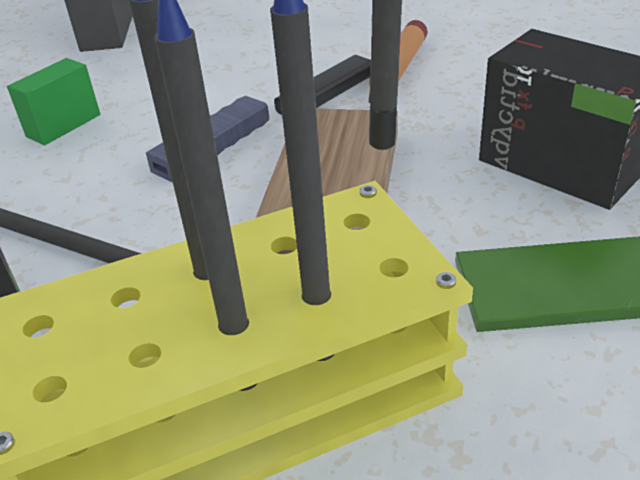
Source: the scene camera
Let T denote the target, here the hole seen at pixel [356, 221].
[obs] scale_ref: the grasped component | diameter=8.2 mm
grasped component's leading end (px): (382, 145)
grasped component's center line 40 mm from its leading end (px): (386, 18)
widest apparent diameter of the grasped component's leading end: 20 px
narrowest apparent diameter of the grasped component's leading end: 10 px
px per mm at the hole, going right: 3.1
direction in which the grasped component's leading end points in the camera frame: [0.02, 0.78, 0.62]

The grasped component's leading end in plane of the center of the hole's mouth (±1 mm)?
no
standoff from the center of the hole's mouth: 23.5 mm
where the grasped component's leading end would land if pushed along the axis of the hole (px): (382, 205)
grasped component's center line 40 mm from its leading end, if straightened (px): (380, 20)
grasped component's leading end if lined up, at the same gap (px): (354, 160)

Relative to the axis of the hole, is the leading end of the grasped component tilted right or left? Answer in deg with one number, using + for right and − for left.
-2

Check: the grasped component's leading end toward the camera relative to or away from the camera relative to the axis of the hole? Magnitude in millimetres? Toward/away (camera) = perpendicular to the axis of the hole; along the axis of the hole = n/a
away, 8.0 mm

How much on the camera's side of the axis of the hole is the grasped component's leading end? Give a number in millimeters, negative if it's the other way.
-8.0

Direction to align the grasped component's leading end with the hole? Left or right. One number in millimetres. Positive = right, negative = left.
-8.6

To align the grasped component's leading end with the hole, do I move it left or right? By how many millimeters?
left, 8.6 mm
